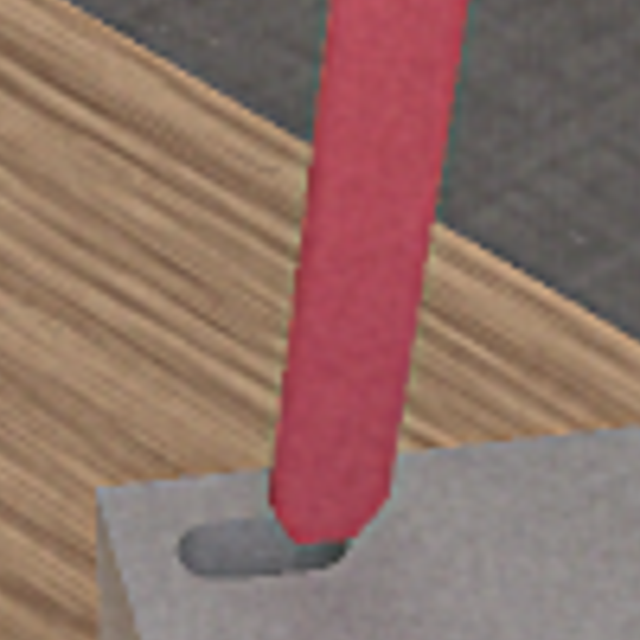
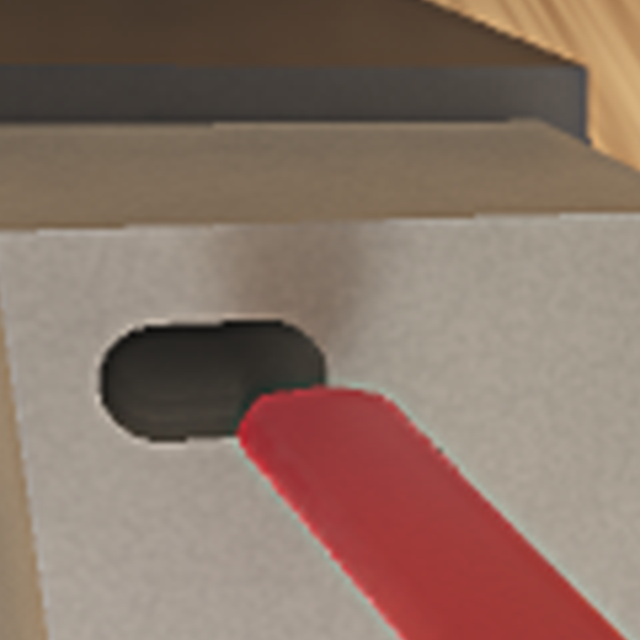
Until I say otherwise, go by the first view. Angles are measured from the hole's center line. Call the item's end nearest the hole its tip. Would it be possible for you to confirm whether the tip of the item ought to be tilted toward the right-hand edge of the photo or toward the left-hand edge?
It ought to be tilted toward the right-hand edge.

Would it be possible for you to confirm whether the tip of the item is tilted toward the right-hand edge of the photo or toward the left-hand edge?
It is tilted toward the left-hand edge.

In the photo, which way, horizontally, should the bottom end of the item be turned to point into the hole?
Right

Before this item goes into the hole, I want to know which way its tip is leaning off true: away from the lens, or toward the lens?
Away from the lens

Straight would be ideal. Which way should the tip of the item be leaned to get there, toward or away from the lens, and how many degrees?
Toward the lens, 5.1°

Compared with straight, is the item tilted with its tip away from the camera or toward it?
It's tilted with its tip away from the camera.

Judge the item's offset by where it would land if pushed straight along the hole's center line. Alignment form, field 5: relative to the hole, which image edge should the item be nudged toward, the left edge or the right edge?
Left edge

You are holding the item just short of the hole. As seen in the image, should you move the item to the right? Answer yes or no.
No

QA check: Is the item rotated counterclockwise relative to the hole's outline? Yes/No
Yes

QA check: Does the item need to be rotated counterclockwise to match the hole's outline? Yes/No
No

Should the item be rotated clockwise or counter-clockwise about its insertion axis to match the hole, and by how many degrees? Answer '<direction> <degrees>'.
clockwise 3.7
